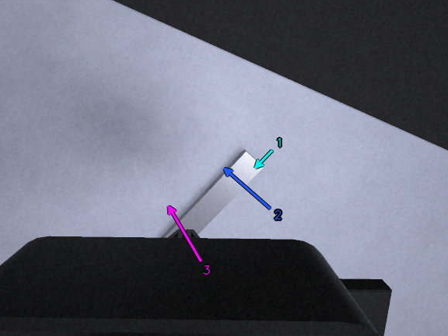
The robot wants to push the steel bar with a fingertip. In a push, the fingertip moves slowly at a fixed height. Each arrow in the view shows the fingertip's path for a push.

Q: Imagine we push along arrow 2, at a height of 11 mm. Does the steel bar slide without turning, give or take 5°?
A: No.
